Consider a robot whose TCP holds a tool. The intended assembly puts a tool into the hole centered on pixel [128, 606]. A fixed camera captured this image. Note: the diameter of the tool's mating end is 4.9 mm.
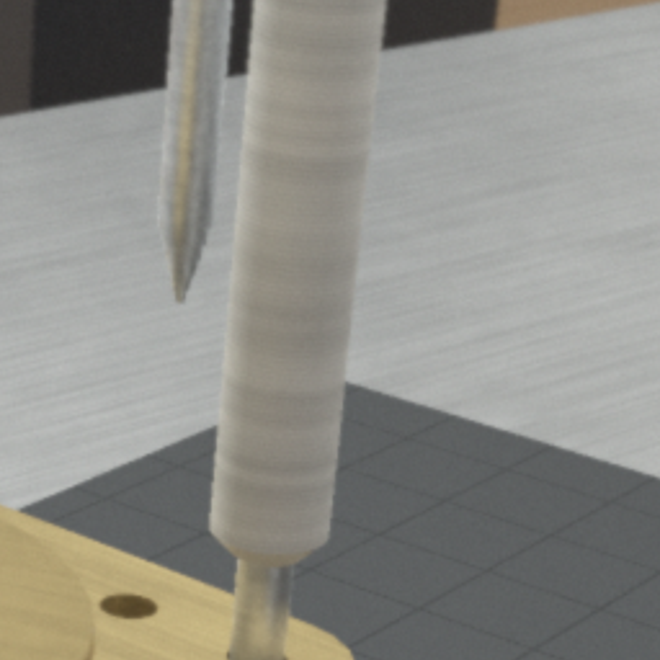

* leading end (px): (179, 301)
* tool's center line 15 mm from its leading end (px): (192, 131)
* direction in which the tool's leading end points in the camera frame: [-0.05, 0.89, 0.46]
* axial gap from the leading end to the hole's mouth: 27.1 mm
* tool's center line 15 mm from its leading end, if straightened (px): (192, 131)
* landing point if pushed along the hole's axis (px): (157, 586)
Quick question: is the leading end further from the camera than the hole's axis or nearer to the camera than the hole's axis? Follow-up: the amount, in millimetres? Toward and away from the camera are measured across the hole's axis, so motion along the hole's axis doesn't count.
4.9 mm further
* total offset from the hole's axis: 5.5 mm
